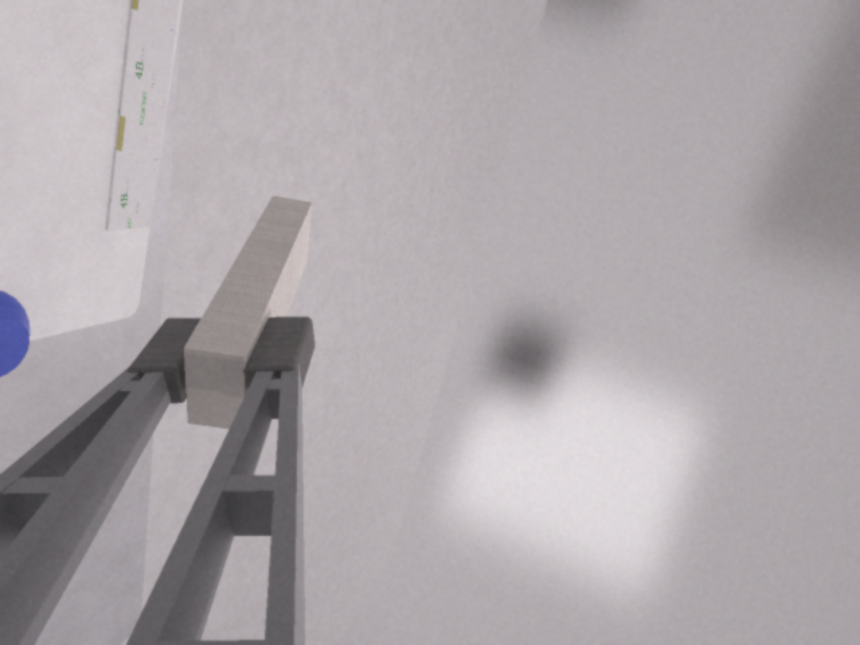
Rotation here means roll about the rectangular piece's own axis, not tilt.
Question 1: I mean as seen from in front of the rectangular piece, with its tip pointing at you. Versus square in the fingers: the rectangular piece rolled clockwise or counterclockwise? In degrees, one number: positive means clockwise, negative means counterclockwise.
-11
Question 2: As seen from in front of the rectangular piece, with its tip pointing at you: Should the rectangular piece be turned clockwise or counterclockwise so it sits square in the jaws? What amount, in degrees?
Clockwise, 11°
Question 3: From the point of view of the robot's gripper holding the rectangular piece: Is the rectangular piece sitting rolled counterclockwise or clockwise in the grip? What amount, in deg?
Clockwise, 11°
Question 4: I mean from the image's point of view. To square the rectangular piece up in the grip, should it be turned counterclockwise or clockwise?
Counterclockwise
